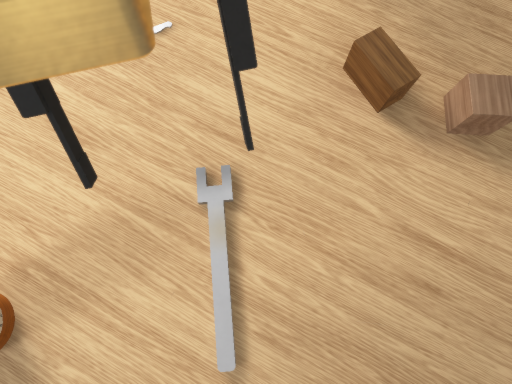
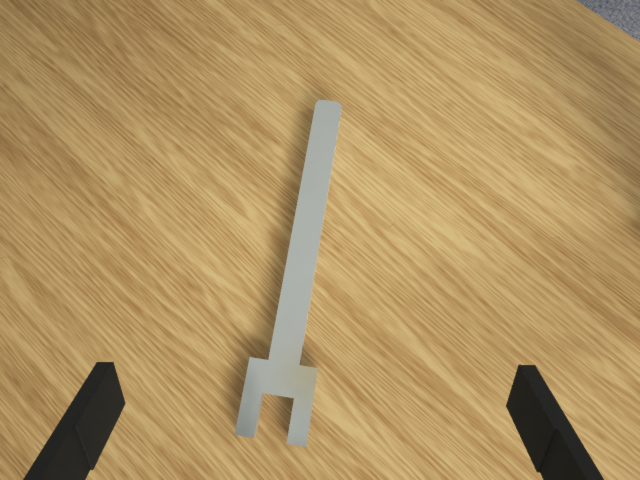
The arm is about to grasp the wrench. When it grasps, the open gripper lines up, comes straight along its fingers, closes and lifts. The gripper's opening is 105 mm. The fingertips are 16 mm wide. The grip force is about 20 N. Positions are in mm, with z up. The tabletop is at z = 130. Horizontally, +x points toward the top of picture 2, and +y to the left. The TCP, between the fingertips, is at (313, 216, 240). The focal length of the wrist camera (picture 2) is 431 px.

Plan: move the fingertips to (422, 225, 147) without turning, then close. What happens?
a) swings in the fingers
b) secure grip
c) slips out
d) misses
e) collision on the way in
d

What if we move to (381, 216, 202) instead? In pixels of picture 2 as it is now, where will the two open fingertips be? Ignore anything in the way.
(184, 201) and (448, 204)

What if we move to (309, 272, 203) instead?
(3, 391) and (305, 393)

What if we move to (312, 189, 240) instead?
(220, 389) and (612, 392)

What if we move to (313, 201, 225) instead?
(189, 381) and (535, 383)

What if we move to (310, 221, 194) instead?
(158, 387) and (443, 389)

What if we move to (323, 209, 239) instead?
(152, 347) and (530, 350)
